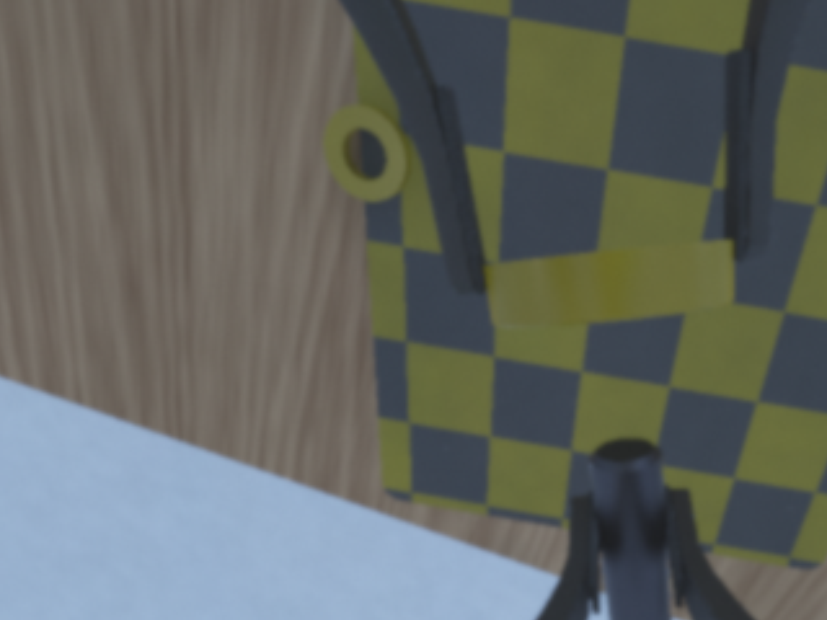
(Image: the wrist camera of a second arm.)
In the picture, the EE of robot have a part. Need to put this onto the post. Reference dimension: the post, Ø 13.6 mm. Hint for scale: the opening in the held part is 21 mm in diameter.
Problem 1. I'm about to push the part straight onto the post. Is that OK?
No. Tilt the part's tail end 9.0 degrees towards the camera, pivoting on its leading end. Then slide it straight on.
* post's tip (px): (624, 449)
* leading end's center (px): (611, 312)
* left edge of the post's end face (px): (595, 452)
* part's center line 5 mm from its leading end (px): (609, 278)
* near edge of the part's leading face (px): (612, 321)
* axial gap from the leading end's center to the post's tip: 24.9 mm
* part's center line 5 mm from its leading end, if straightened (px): (608, 279)
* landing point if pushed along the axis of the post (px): (624, 454)
